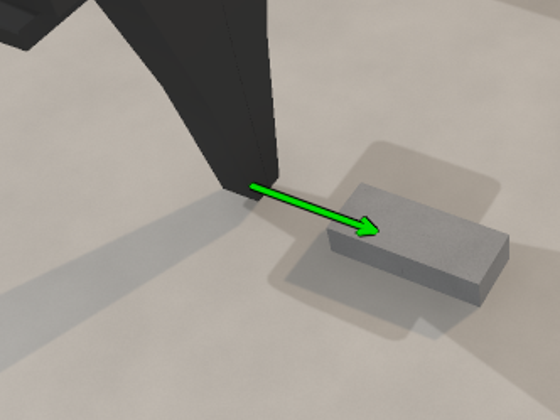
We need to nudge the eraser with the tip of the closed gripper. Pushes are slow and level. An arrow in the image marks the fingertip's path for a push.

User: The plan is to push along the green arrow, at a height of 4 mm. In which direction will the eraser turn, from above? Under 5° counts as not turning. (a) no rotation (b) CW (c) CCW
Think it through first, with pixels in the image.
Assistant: The push goes from (252, 186) to (374, 230).
In the image, it goes mostly right.
The center of mass is at (418, 243). Projected to the push's height, it's at (419, 247).
The push's line passes through the center of mass.
Pushing right, through the center of mass, slides it with almost no turn.
Answer: a
